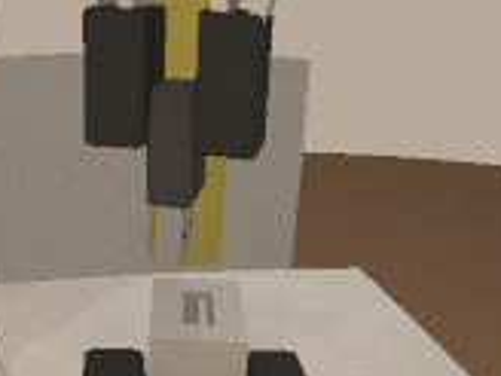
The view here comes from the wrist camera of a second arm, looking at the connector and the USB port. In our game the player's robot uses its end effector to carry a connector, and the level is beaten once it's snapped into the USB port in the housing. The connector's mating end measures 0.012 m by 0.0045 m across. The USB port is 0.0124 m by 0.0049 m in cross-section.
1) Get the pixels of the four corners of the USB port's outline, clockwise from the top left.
(182, 290), (211, 292), (214, 325), (182, 323)

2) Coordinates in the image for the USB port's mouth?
(197, 307)

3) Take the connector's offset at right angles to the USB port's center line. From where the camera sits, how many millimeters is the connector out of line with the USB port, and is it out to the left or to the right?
4.6 mm, to the left

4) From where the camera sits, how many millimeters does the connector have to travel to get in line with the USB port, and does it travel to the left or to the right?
4.6 mm, to the right

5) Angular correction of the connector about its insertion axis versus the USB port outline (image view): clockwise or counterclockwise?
counterclockwise

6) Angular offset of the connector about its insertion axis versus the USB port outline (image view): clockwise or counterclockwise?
clockwise

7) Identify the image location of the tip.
(173, 258)

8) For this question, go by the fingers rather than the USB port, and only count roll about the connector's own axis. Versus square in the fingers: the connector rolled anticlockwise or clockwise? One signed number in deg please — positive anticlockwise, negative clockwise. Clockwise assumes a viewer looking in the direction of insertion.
0

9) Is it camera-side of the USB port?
No.

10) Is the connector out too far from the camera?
Yes

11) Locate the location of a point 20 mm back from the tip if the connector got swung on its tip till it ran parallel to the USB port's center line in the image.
(178, 150)

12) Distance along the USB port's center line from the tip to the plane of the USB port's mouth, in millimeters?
2.9 mm

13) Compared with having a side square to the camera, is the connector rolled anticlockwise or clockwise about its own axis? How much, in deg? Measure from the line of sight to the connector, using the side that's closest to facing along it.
11 deg clockwise

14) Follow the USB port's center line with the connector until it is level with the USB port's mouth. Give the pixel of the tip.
(172, 273)
